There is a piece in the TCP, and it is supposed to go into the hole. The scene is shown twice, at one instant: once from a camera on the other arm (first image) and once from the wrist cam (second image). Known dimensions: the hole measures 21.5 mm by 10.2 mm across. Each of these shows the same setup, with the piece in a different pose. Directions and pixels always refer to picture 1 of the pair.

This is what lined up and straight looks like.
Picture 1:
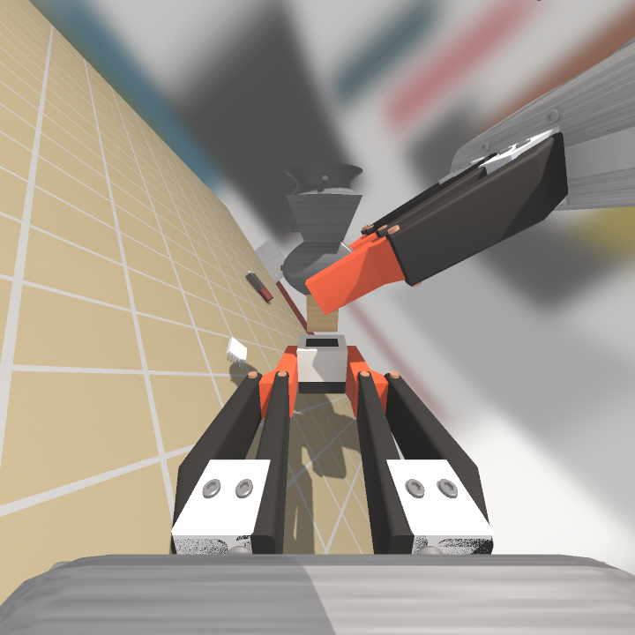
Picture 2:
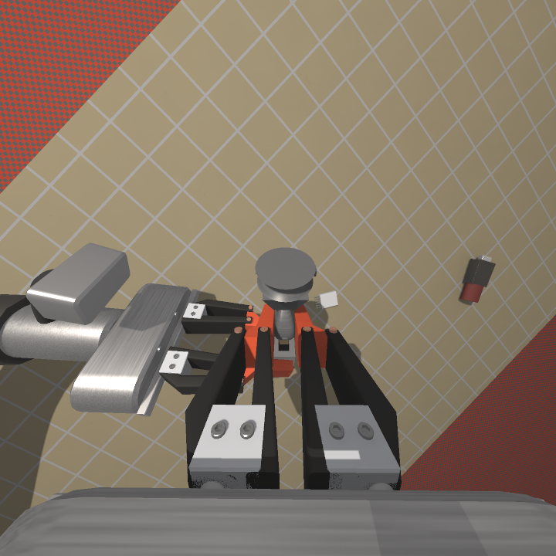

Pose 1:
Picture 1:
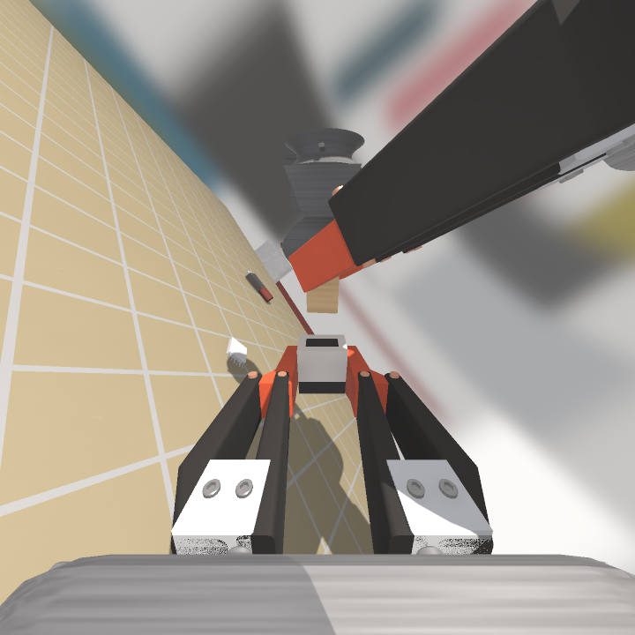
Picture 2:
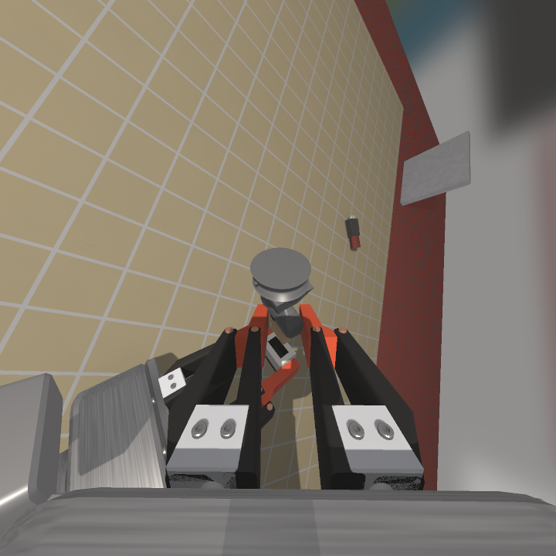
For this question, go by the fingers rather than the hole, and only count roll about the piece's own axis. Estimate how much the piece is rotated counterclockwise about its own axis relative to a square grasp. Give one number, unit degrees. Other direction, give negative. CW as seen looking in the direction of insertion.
32

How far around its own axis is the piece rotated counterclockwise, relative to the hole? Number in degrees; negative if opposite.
-6

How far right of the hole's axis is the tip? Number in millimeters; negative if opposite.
0.1

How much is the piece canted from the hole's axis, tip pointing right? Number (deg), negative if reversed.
0

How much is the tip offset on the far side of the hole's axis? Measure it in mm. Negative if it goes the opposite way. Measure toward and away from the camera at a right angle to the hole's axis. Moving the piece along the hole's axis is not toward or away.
3.0
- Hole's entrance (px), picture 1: [322, 342]
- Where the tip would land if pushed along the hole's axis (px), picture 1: [322, 340]

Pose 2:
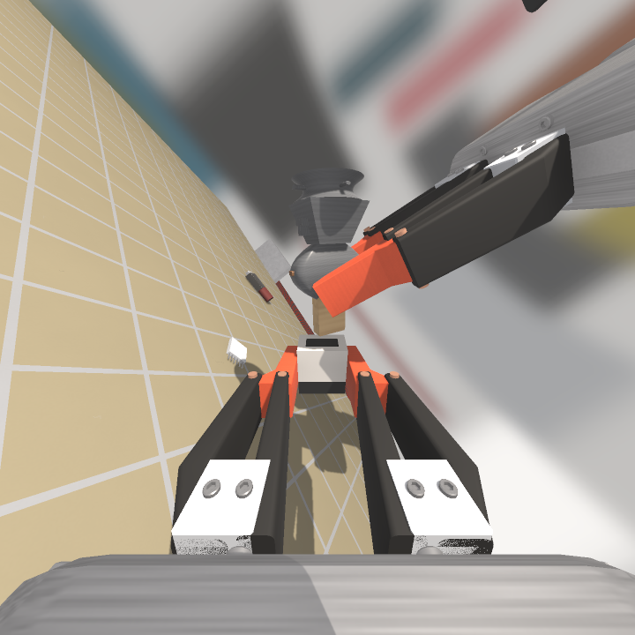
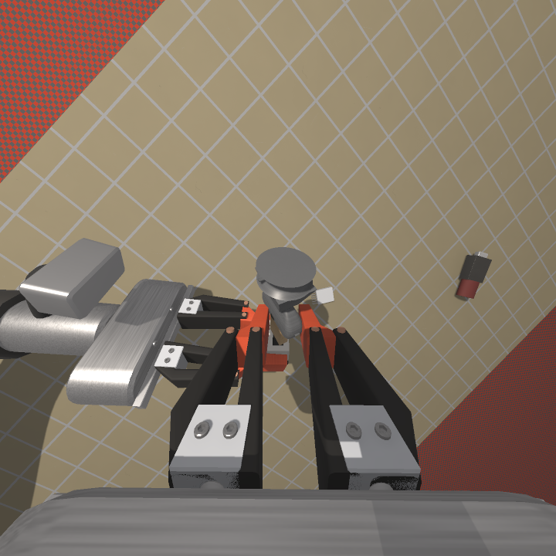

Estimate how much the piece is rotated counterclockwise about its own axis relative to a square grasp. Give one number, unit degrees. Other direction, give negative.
28

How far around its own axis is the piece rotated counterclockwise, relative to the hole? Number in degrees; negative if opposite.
28

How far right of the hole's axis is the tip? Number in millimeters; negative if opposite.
4.7

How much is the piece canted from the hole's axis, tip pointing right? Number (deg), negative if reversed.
2

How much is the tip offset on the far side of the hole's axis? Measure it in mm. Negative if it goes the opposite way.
0.5
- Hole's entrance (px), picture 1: [322, 342]
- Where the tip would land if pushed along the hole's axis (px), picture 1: [329, 342]

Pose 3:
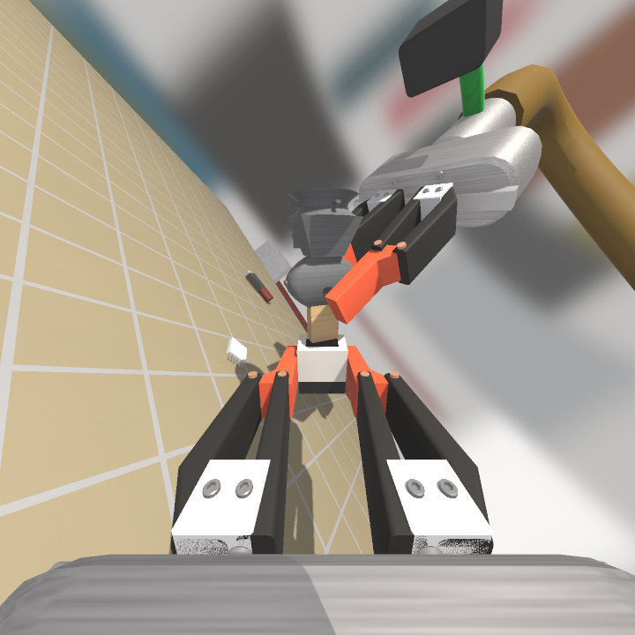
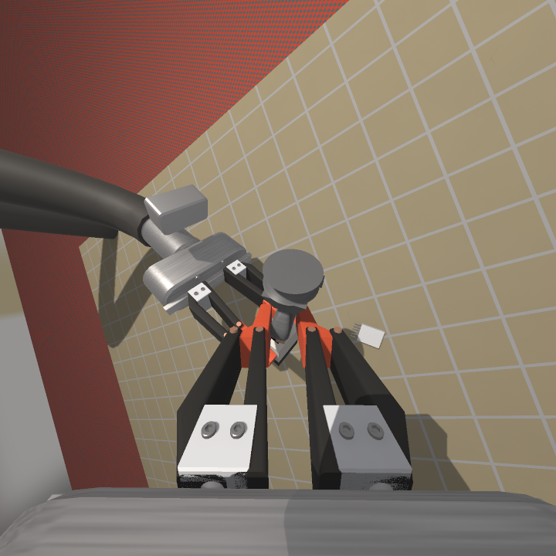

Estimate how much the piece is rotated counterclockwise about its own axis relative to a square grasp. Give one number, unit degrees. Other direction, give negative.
-18

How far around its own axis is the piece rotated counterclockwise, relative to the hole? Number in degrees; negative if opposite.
22

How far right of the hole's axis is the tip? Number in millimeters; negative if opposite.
0.5

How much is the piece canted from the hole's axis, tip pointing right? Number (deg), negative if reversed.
0

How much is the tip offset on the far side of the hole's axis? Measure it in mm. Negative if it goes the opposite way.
3.0
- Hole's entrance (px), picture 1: [322, 342]
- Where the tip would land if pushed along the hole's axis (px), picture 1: [322, 340]
